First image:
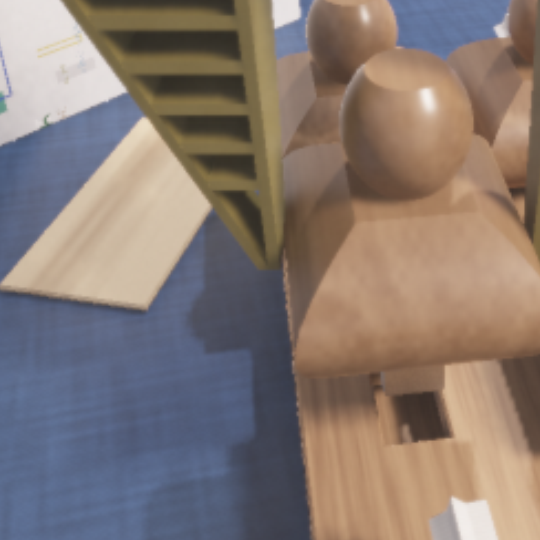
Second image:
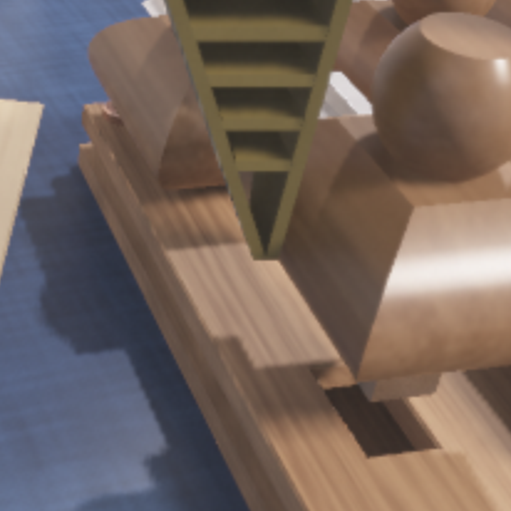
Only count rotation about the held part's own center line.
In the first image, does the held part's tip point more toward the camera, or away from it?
away
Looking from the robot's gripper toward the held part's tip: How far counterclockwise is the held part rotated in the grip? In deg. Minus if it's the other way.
9
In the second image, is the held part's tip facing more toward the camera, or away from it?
away
